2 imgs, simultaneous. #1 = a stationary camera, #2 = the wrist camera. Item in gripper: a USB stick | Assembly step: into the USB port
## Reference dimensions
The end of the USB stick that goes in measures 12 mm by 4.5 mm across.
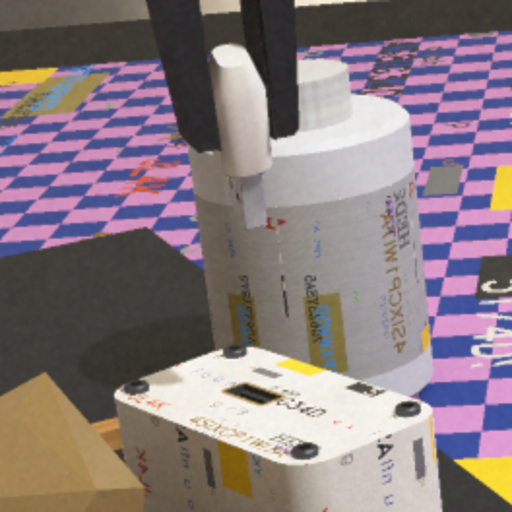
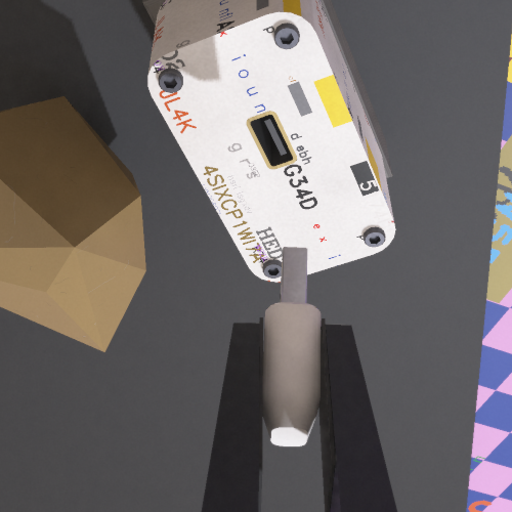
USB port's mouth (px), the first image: (252, 394)
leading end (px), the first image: (248, 212)
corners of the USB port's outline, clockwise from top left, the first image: (223, 391), (244, 383), (282, 396), (261, 404)
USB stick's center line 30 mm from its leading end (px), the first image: (233, 75)
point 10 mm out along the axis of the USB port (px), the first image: (246, 347)
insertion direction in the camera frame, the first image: [0.10, 0.92, 0.37]
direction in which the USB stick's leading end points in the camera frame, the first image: [0.06, 0.78, 0.62]
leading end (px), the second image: (293, 263)
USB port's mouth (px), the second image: (271, 140)
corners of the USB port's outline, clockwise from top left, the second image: (249, 121), (272, 113), (294, 159), (271, 167)
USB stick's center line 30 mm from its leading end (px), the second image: (289, 413)
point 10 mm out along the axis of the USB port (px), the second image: (272, 168)
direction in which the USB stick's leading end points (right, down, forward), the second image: [0.05, -0.85, 0.52]
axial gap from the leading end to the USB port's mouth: 37.9 mm
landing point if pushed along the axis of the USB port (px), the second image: (287, 147)
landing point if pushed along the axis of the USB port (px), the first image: (271, 393)

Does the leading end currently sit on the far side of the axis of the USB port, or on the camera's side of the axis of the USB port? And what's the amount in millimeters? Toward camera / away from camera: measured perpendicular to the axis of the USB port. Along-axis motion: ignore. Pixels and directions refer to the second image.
far side, 2.0 mm

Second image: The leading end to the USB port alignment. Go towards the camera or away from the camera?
towards

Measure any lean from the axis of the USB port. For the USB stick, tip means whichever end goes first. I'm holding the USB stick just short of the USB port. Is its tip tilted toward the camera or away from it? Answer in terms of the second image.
Toward the camera.

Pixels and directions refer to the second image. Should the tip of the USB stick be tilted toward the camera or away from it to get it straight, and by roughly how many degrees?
Away from the camera, 16.7°

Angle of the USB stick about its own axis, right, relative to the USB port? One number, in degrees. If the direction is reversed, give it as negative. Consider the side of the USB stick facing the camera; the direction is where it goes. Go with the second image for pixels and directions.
+23.7

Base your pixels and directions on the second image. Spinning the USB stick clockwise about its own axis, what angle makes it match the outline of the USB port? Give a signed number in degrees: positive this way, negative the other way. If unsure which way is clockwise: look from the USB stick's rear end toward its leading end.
-23.7

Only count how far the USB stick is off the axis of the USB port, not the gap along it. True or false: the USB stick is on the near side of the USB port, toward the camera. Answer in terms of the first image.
True
